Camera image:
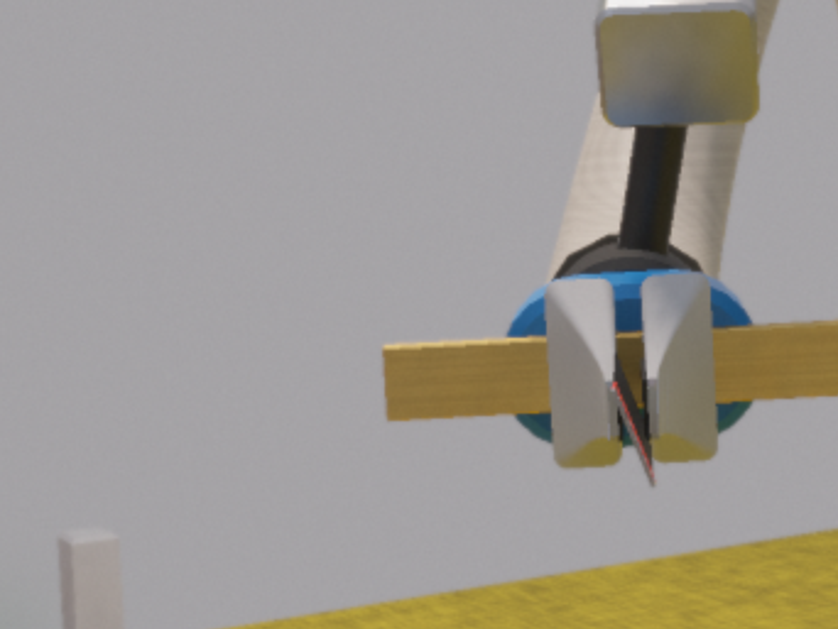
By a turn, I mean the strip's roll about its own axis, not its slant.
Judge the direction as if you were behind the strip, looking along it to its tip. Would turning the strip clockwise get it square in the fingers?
no

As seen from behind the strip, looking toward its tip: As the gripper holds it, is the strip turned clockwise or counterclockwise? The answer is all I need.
clockwise

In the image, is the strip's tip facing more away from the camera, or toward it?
toward

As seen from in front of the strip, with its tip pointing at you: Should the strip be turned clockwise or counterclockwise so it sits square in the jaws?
clockwise
